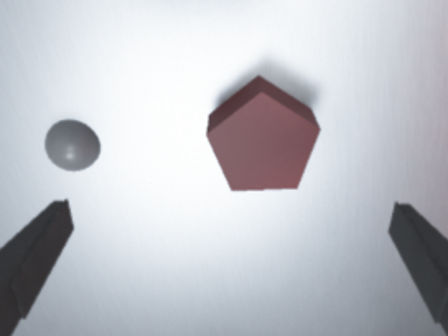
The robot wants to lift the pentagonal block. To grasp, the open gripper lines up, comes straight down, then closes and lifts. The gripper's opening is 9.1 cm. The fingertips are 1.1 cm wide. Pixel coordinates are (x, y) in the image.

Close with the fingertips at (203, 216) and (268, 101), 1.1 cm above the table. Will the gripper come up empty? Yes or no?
Yes
